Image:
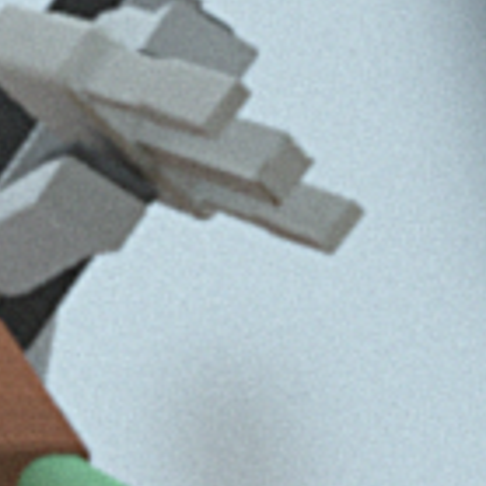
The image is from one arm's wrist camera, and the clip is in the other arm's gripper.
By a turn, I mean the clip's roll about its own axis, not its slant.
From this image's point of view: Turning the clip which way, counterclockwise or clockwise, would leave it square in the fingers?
counterclockwise

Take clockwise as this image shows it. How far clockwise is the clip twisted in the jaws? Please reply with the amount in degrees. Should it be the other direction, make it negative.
5

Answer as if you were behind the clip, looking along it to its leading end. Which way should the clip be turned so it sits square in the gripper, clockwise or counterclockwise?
clockwise
